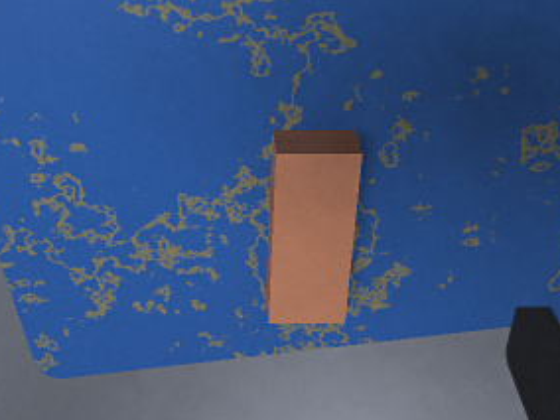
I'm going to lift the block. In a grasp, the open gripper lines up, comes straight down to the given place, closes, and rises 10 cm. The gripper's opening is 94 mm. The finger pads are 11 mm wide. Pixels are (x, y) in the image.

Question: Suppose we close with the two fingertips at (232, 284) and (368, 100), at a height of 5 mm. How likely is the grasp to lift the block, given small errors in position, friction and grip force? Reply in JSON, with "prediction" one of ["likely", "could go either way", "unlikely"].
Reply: {"prediction": "could go either way"}
